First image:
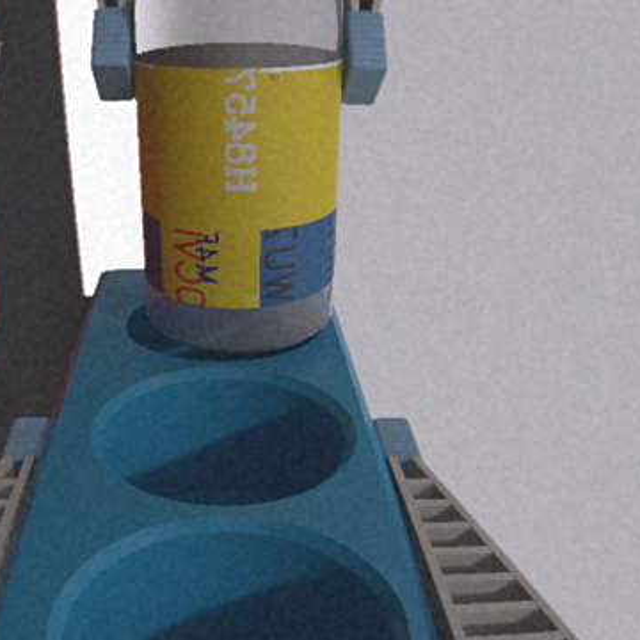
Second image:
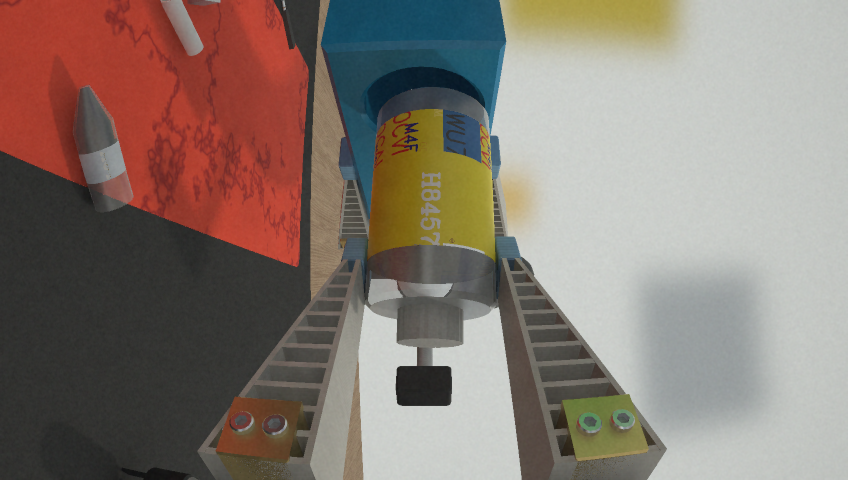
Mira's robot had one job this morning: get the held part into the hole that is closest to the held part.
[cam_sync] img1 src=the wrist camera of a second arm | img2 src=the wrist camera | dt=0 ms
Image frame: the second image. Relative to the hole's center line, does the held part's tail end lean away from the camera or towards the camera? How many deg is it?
Away, 2 degrees

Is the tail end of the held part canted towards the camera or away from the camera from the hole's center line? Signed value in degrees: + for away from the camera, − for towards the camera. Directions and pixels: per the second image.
2

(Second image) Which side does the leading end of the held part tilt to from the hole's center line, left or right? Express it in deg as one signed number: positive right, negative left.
1

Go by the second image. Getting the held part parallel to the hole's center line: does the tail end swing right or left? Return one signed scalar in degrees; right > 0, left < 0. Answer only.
1

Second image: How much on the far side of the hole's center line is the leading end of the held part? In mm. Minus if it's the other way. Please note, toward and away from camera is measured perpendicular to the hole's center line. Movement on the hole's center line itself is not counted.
3

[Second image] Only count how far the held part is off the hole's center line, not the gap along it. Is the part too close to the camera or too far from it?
Too far
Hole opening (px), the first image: [221, 315]
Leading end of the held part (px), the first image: [239, 313]
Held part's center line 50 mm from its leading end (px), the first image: [238, 124]
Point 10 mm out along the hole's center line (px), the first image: [221, 280]
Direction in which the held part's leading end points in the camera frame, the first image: [0.02, 0.84, 0.54]
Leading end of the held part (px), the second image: [433, 118]
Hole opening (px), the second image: [422, 109]
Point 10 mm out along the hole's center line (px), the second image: [422, 128]
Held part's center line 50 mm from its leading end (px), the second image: [431, 224]
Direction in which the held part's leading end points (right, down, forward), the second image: [0.02, -0.93, 0.36]
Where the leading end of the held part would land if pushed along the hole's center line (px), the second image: [433, 114]
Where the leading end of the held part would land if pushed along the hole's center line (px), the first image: [239, 321]

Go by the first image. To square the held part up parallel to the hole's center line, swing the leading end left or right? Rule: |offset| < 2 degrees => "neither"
neither
